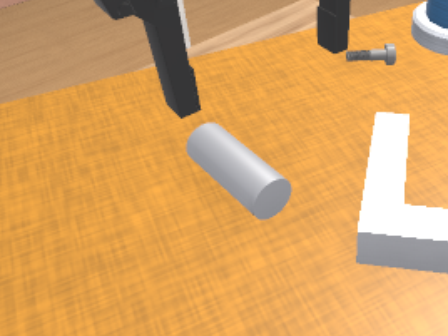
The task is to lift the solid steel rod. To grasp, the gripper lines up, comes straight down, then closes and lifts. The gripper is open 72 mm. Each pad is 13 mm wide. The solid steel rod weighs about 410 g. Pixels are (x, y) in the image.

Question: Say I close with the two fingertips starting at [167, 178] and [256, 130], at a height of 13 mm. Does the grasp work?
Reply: Yes.
